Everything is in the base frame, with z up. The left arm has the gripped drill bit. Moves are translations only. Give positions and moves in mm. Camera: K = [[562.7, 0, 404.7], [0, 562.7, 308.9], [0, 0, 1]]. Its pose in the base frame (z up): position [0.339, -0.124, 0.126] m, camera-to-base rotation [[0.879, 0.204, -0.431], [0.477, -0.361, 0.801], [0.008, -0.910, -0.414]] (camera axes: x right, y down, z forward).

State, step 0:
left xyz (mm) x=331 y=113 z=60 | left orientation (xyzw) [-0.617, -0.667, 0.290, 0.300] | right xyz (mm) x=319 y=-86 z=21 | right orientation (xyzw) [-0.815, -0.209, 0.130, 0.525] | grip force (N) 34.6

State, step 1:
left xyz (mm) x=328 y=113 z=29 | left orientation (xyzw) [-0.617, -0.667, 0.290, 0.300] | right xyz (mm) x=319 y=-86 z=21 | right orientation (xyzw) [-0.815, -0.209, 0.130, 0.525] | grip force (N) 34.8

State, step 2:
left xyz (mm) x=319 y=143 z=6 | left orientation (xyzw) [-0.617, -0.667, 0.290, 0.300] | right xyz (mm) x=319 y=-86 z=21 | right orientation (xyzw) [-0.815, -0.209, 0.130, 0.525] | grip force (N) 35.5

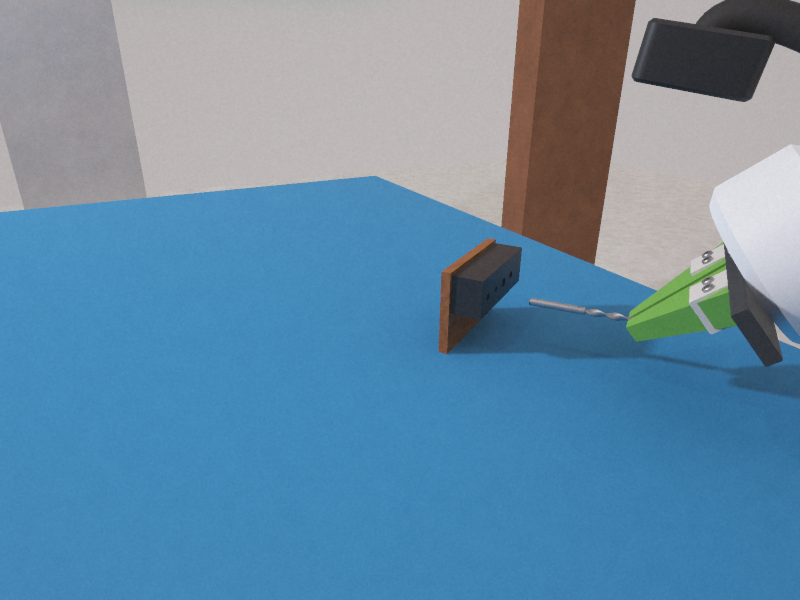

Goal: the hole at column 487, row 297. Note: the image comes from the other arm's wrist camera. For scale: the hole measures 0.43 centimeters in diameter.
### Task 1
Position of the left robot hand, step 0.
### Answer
x=331 y=113 z=60

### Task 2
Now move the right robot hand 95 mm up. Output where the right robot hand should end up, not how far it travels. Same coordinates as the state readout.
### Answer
x=319 y=-86 z=116
